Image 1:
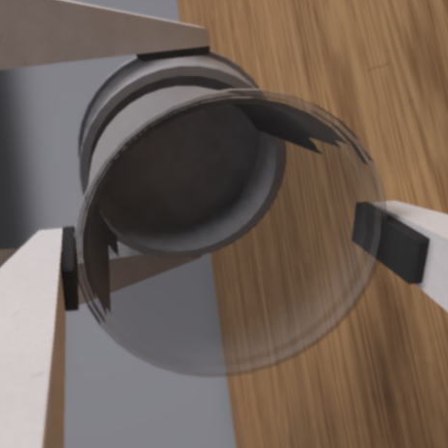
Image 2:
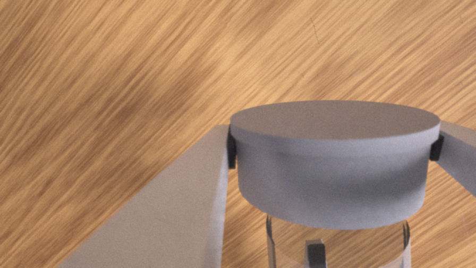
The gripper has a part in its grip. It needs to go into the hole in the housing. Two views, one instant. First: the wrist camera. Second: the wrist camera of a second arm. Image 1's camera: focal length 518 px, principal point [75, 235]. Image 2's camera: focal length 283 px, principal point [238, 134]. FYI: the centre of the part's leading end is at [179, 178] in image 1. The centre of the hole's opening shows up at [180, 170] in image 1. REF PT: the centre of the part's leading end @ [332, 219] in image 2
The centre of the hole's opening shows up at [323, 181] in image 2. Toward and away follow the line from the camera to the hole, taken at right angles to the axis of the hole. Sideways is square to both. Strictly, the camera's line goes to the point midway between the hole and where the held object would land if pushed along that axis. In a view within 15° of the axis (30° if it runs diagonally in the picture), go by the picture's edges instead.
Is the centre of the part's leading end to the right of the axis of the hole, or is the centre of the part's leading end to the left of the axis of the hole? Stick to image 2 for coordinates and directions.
right

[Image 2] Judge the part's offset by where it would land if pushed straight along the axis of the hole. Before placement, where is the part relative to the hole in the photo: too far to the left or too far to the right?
It's too far to the right.

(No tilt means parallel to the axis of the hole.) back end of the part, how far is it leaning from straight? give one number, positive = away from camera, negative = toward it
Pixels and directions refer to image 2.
+6.0°

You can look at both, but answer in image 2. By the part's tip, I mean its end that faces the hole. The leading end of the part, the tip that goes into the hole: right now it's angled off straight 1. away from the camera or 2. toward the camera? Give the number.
2

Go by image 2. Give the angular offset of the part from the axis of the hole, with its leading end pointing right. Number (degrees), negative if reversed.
-3.8

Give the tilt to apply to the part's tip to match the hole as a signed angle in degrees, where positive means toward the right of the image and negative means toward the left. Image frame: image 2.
+3.8°

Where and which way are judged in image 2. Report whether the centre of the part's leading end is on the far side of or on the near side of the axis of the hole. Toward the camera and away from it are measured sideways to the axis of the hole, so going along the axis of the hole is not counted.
near side
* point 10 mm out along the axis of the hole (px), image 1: [184, 183]
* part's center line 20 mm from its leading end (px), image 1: [195, 202]
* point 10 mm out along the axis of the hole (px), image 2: [322, 207]
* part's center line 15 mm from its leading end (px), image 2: [333, 253]
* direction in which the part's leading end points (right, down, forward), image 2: [-0.15, -0.93, -0.32]
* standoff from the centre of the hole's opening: 13.9 mm
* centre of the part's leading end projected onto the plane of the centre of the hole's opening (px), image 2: [333, 183]
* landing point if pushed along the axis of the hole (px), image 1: [174, 160]
